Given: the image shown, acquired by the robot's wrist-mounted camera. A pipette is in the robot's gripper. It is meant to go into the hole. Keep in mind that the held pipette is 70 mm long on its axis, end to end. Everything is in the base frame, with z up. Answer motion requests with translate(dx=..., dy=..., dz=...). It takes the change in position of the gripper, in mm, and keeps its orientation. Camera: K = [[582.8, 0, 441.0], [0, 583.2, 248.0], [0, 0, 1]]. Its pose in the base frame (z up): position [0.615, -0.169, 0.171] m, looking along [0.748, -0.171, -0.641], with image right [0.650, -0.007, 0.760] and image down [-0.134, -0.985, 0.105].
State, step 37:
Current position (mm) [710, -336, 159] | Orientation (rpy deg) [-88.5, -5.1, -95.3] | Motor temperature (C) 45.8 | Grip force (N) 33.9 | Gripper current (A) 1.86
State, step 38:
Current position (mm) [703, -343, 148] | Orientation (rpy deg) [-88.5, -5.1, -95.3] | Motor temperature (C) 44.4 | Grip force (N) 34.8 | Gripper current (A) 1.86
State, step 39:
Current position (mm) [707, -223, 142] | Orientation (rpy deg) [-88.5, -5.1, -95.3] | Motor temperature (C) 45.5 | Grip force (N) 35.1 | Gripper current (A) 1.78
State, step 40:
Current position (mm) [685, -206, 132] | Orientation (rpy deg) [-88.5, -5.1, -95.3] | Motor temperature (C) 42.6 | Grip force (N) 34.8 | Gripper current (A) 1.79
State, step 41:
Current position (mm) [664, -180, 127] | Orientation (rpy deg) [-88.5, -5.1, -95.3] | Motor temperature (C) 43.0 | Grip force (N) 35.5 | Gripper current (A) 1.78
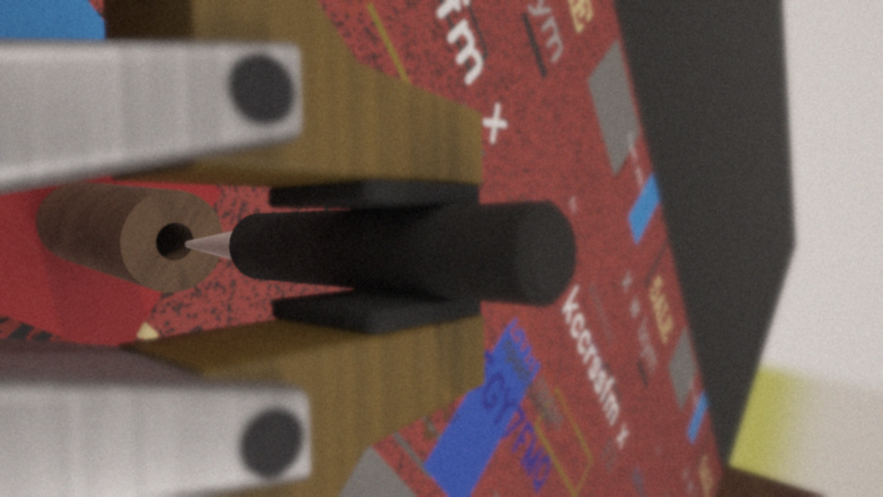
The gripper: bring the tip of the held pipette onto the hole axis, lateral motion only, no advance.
translate(dx=0, dy=0, dz=0)

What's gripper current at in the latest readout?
1.78 A
